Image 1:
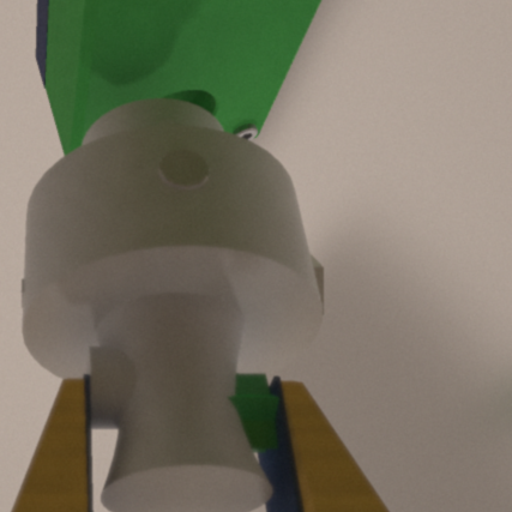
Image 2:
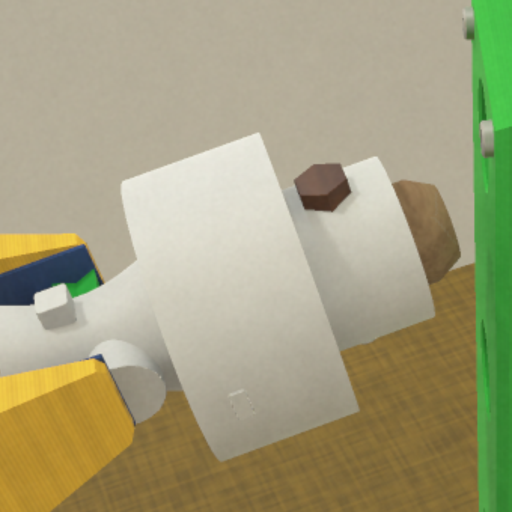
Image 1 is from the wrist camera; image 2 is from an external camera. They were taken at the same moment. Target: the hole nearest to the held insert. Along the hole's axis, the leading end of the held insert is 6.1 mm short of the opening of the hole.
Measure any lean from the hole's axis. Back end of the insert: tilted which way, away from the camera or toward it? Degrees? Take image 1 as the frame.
Toward the camera, 14.4°

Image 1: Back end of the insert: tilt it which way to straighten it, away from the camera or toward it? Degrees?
Away from the camera, 14.4°

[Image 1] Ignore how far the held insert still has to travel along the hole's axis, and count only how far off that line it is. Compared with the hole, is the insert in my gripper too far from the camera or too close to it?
It's too close to the camera.

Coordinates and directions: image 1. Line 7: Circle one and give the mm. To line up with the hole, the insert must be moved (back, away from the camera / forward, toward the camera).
Back, away from the camera, 11.3 mm

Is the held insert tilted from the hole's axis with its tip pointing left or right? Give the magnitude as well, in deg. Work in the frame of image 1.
9.6° right
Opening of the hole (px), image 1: (176, 117)
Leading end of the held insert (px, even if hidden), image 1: (150, 123)
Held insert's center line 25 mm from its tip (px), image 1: (161, 237)
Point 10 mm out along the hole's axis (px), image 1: (191, 160)
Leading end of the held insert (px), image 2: (446, 221)
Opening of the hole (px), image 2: (483, 135)
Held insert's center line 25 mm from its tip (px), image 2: (285, 279)
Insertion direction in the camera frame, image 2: [1.00, -0.06, -0.06]
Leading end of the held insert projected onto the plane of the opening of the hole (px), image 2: (488, 218)
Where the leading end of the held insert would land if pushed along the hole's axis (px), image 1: (141, 96)
